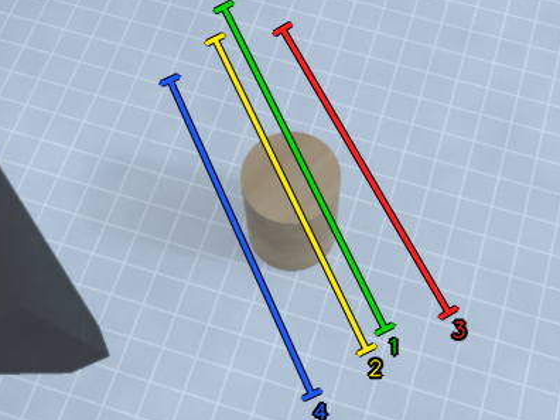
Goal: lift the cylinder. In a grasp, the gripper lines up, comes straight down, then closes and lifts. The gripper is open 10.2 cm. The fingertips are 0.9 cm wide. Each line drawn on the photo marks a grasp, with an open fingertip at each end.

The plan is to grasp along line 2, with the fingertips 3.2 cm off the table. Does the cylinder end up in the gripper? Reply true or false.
true
